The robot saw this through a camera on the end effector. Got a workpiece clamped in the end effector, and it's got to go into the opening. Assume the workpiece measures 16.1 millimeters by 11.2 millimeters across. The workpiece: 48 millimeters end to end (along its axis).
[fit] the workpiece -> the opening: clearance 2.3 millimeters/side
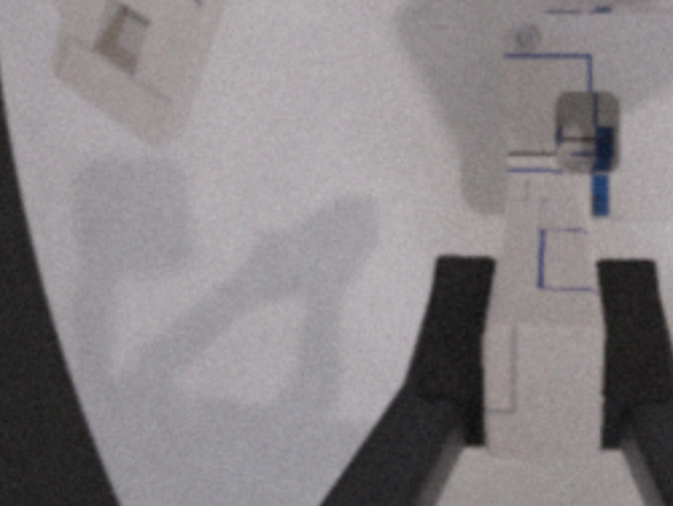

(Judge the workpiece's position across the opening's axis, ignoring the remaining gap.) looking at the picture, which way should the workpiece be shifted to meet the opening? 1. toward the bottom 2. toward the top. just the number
1

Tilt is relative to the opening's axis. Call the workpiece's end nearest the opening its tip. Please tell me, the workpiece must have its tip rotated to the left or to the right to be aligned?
To the right.

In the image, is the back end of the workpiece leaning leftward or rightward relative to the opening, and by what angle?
Rightward, 8°

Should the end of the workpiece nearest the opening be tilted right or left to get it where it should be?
right
